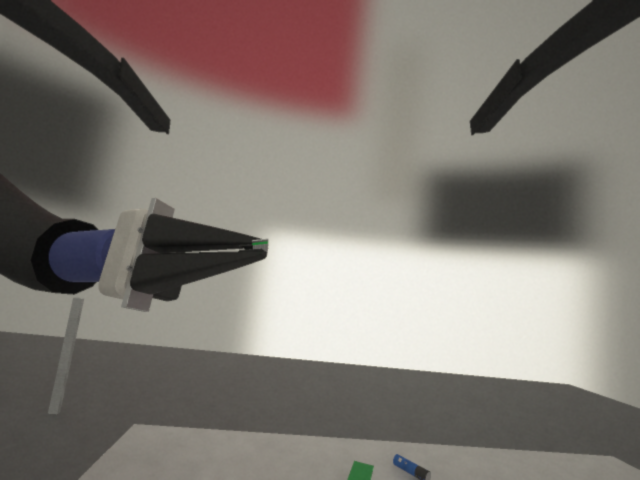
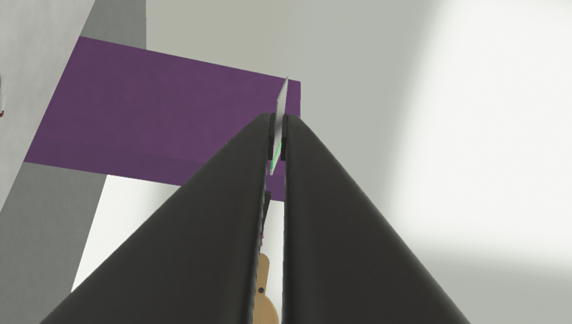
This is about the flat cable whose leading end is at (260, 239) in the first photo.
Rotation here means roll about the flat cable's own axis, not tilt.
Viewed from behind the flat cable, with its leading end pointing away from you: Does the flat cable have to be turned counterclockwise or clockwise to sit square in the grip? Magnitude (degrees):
15° counterclockwise
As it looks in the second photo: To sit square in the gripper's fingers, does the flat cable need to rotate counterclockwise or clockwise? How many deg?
15° counterclockwise
